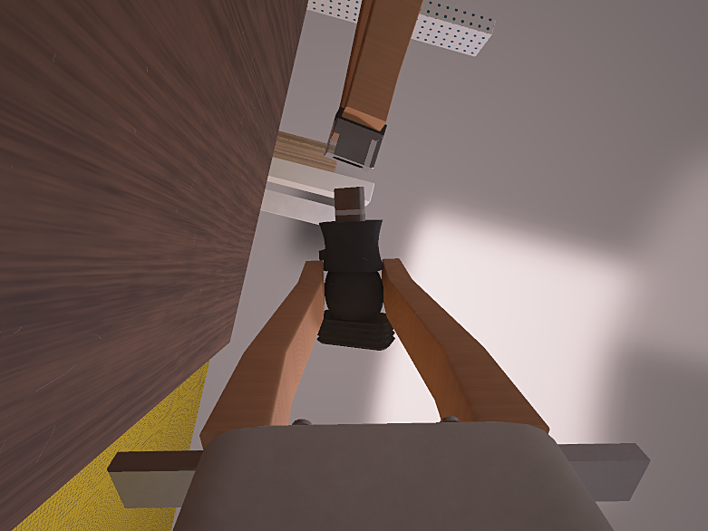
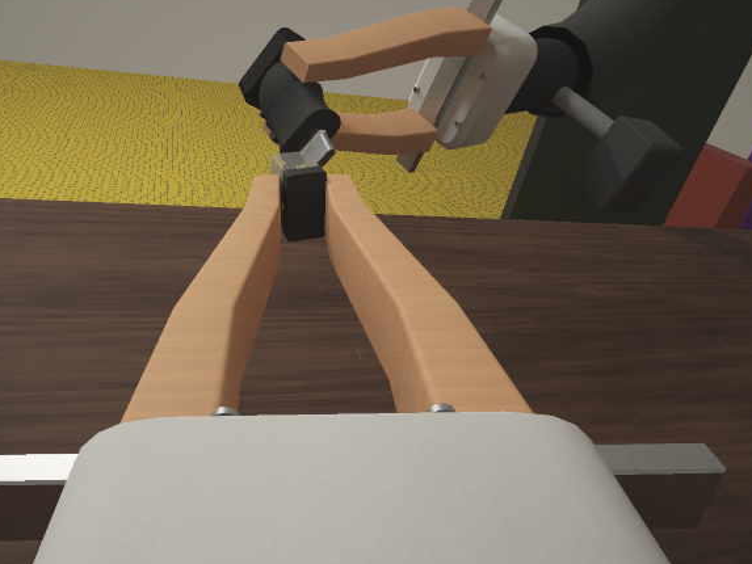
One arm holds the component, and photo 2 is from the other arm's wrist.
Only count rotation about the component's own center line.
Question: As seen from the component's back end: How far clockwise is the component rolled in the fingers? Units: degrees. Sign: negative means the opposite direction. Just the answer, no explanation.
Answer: -24
